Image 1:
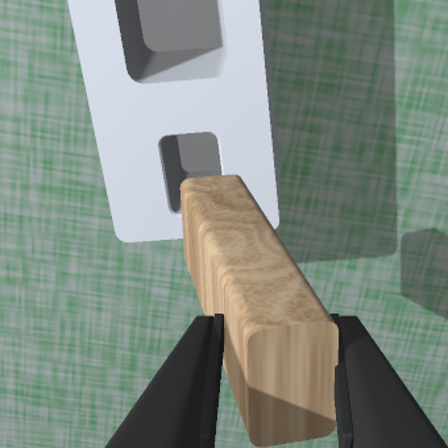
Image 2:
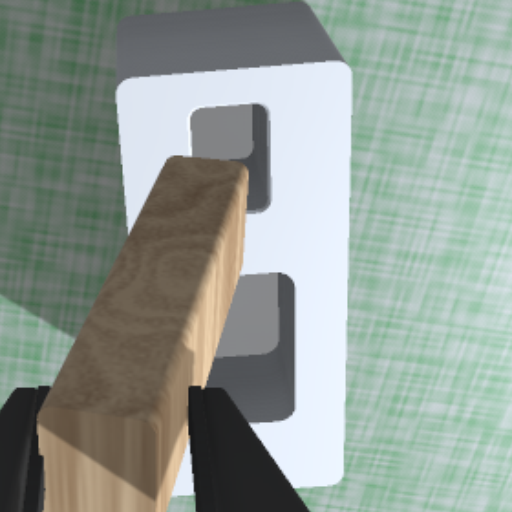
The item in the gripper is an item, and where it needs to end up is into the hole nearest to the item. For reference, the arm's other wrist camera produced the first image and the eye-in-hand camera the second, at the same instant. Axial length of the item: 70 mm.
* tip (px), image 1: [213, 220]
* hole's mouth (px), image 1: [193, 175]
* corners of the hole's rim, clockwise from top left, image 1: [159, 137], [216, 133], [226, 211], [171, 215]
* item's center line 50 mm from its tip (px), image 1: [264, 325]
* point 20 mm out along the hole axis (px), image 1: [186, 209]
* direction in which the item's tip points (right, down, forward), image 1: [-0.25, -0.41, 0.88]
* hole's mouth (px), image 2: [230, 161]
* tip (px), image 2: [204, 215]
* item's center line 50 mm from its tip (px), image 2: [136, 386]
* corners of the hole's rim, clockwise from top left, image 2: [189, 109], [266, 103], [268, 209], [195, 215]
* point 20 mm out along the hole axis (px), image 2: [240, 202]
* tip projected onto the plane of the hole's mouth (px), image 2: [195, 160]
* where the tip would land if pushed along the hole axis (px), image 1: [220, 175]

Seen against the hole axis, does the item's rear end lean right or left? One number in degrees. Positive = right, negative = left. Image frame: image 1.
13

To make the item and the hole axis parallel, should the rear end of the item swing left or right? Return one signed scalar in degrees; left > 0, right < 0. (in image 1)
13

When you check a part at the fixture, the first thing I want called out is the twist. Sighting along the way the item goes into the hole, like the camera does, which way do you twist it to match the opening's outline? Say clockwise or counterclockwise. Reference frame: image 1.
counterclockwise

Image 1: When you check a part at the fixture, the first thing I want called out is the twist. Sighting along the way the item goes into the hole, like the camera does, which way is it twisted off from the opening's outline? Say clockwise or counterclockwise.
clockwise

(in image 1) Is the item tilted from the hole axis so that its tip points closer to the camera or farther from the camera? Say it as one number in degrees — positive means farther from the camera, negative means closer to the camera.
7

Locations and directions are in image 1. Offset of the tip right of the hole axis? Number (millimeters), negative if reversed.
6.7

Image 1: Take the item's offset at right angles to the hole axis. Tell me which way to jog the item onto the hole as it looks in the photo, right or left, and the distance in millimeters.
Left, 6.7 millimeters

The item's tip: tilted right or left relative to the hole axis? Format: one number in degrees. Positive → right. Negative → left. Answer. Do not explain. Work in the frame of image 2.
15

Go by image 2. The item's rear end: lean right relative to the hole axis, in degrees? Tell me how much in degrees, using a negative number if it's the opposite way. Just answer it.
-15
